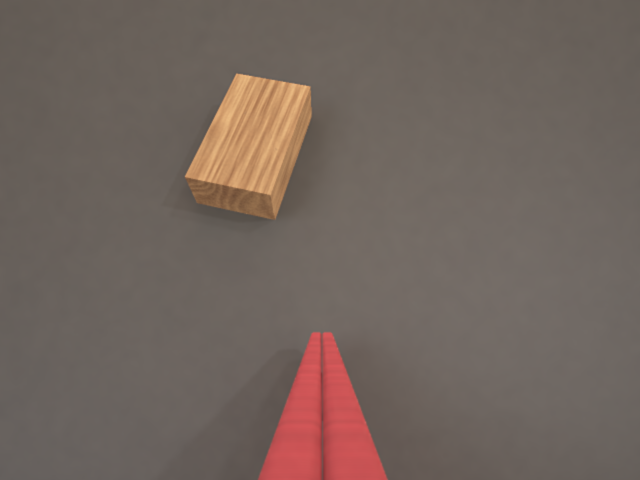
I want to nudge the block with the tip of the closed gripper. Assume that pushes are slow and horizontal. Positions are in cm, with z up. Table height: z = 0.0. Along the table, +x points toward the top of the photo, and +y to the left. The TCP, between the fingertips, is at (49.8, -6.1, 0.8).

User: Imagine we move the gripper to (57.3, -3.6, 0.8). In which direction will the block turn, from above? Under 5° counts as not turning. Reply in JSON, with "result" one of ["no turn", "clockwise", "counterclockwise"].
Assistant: {"result": "no turn"}
